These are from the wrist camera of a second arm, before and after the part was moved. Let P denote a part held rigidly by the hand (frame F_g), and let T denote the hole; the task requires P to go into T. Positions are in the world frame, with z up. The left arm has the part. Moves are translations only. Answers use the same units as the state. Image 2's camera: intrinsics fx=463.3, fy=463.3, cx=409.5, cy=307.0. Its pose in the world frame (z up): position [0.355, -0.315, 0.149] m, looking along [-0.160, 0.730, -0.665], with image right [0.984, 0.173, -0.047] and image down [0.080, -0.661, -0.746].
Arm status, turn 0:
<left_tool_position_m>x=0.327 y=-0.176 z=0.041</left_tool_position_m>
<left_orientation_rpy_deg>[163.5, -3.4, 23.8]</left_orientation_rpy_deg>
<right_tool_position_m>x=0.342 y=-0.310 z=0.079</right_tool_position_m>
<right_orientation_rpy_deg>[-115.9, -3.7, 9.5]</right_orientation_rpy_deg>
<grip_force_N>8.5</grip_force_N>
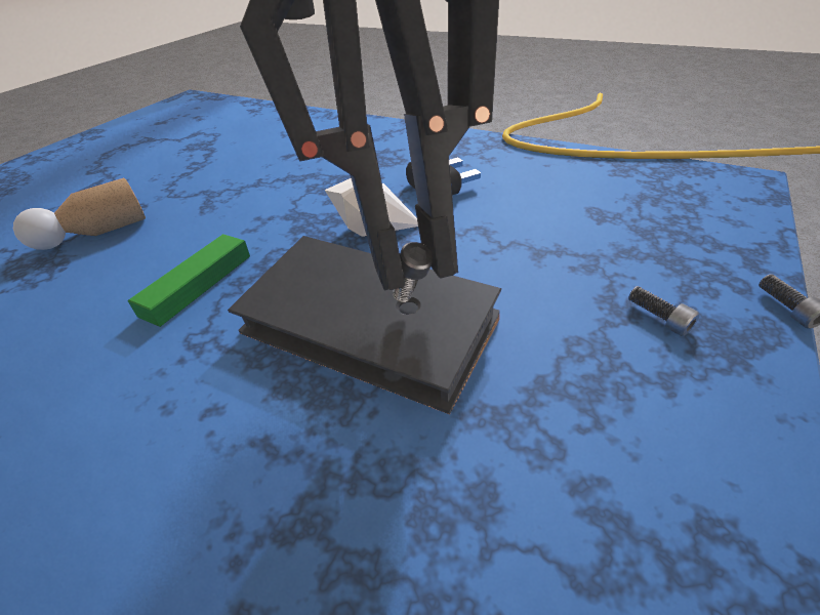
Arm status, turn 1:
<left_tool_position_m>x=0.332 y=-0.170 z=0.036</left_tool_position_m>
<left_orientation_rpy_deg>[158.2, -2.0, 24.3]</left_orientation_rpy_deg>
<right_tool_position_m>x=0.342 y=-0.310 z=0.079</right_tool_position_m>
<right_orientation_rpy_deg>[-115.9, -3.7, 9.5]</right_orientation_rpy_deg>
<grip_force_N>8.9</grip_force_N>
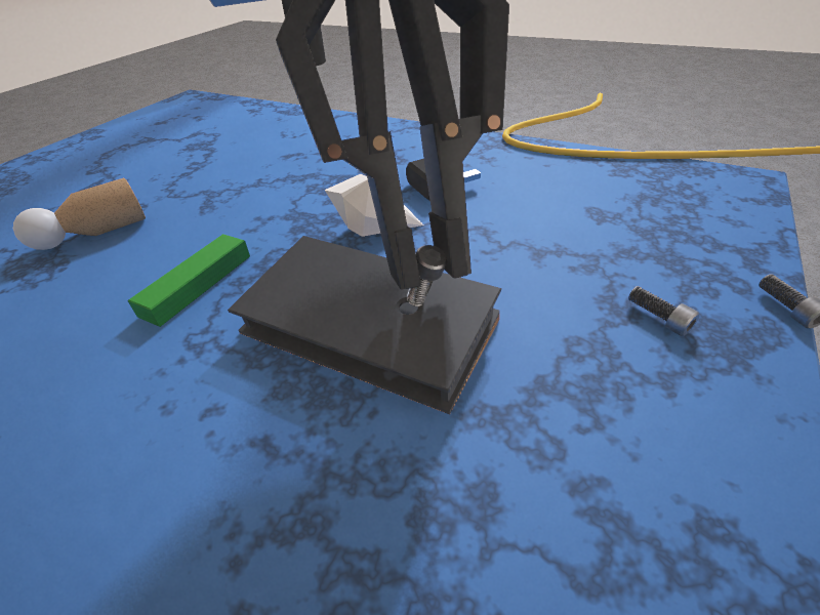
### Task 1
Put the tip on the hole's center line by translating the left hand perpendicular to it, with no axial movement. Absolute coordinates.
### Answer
x=0.329 y=-0.173 z=0.036

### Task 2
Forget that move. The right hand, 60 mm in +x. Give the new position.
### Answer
x=0.402 y=-0.310 z=0.079
